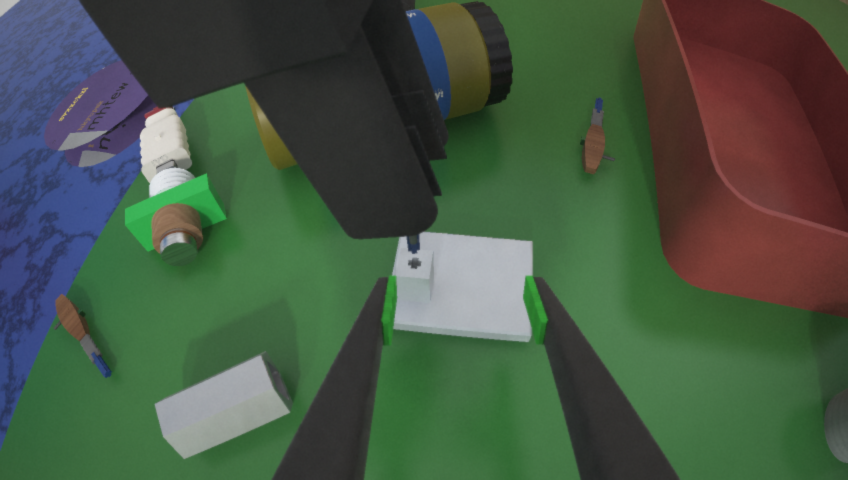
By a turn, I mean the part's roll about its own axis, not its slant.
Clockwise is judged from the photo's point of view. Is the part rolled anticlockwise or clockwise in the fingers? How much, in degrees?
15 degrees anticlockwise
